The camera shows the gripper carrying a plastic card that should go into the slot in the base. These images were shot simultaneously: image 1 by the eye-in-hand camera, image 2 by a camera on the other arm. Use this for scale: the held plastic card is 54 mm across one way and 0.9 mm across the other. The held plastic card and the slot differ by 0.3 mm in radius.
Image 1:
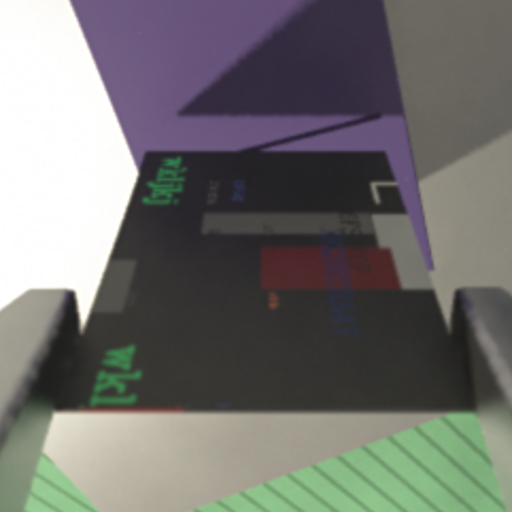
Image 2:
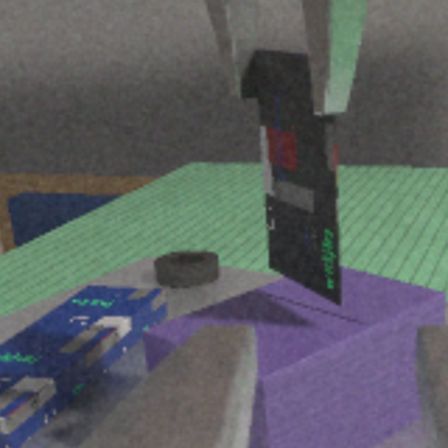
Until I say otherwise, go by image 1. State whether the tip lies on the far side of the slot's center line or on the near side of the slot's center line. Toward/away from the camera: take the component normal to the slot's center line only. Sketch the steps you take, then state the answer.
Image 1: tip at (265,151), slot at (268,145)
Image 2: tip at (303,286), slot at (308,306)
Let g be the gap along the axis, d the offset away from image 1's camera, and s the offset to the right in image 1
s ≈ -0.6 mm
In image 1 it looks 1.5 mm out along the axis: 0.37 g + 0.93 d = 1.5
In image 2 it looks 8.0 mm out along the axis: 0.93 g + 0.18 d + 0.31 s = 8.0
Solving: g = 9.2 mm, d = -2.0 mm
So: Near side

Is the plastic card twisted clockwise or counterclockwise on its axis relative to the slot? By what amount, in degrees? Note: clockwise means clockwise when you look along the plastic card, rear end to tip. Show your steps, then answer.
Across its tip, its midline runs from (152,151) to (378,151)
Matched to the slot, that would run from (158,179) to (377,122)
So it's rolled about 16° clockwise
So: Clockwise, 16°
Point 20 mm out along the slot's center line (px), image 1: (268,180)
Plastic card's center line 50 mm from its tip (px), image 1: (265,266)
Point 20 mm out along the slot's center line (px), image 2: (306,257)
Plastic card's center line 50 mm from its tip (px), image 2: (296,155)
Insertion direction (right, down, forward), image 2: [0.03, 0.93, 0.36]
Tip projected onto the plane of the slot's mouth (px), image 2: (304,308)
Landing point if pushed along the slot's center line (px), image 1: (265,136)
